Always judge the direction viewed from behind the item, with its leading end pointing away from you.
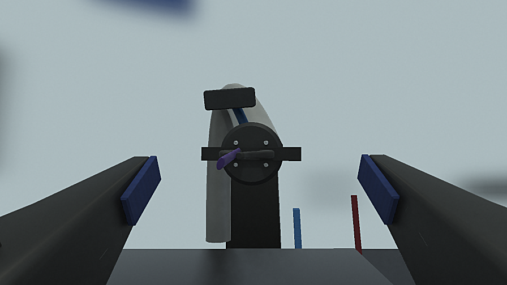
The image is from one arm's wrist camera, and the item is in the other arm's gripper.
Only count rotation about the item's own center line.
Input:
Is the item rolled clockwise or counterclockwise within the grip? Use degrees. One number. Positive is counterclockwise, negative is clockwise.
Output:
21
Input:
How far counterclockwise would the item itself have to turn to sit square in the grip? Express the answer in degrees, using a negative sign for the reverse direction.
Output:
-21
